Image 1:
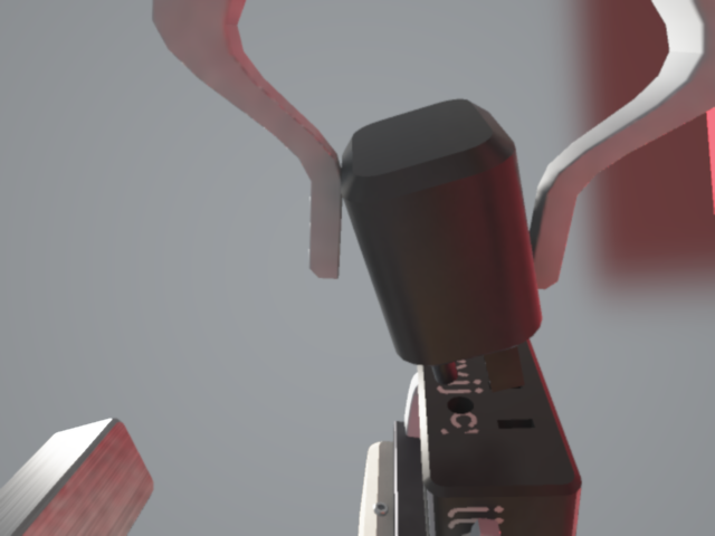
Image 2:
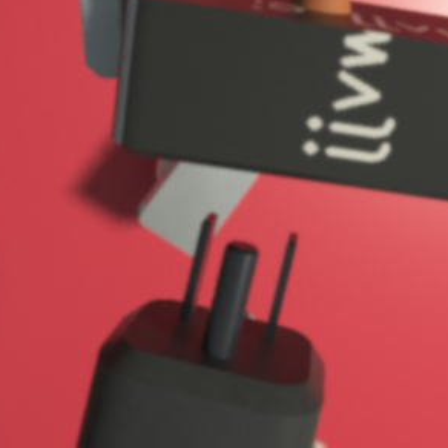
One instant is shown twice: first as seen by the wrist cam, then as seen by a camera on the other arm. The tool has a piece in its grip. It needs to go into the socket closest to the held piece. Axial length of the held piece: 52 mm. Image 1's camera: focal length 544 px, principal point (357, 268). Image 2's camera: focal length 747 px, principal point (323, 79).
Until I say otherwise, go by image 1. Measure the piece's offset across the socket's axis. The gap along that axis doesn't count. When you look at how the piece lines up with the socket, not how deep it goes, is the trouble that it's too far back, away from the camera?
No
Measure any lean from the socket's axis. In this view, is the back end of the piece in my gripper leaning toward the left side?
Yes
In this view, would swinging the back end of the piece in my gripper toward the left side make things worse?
Yes
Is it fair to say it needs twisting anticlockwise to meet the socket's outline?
No
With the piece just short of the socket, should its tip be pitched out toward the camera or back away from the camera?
Out toward the camera
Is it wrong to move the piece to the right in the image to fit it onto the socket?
No
